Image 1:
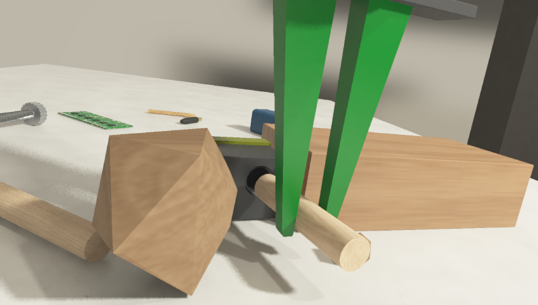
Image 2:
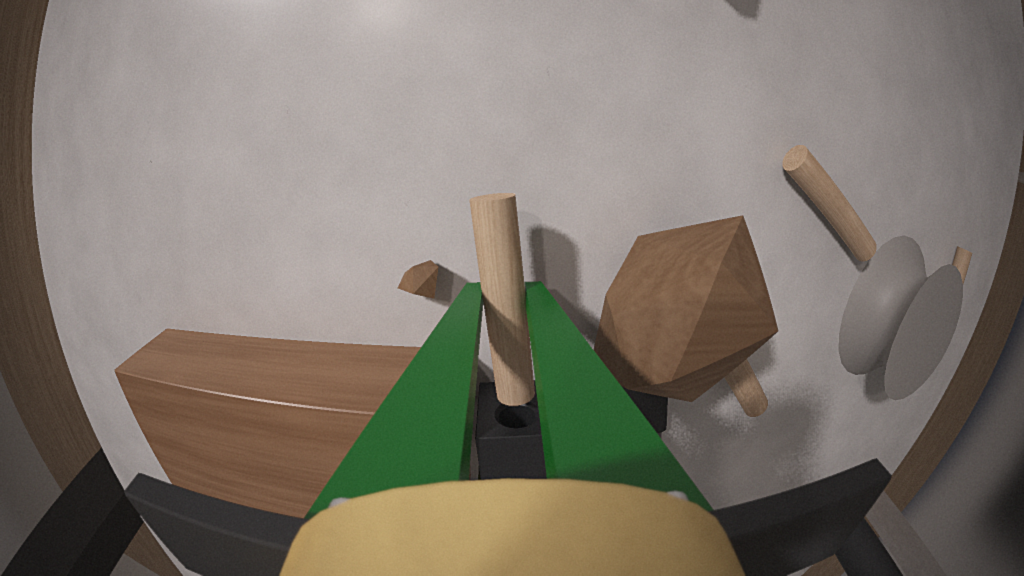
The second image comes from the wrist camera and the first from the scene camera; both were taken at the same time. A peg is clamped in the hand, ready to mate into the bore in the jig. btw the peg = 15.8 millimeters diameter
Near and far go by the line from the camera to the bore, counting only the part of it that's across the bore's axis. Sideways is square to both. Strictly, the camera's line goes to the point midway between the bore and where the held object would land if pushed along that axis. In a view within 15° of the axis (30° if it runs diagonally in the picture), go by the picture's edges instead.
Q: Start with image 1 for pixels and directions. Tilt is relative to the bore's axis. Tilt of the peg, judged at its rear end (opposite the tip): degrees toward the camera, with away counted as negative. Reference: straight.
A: -3°
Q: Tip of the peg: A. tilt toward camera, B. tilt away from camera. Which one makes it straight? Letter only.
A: B
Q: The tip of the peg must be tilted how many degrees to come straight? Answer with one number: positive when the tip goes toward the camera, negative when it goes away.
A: -3°
